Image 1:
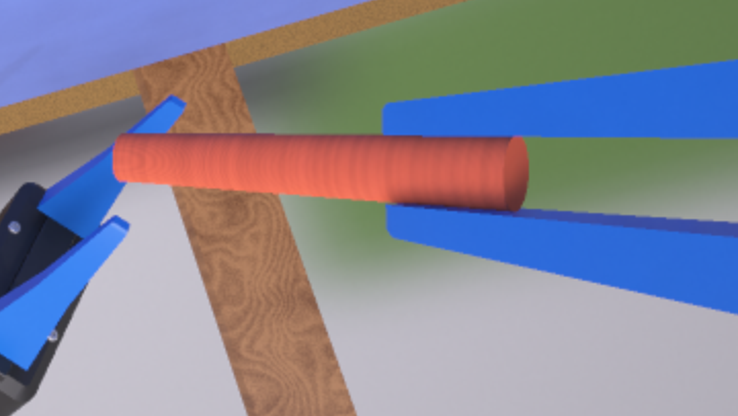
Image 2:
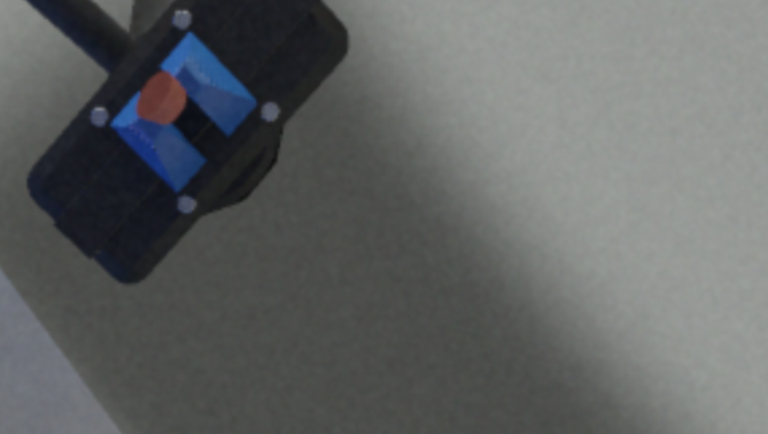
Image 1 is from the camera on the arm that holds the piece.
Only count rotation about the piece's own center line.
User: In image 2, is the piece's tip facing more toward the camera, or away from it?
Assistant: toward
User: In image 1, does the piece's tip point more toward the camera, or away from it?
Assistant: away
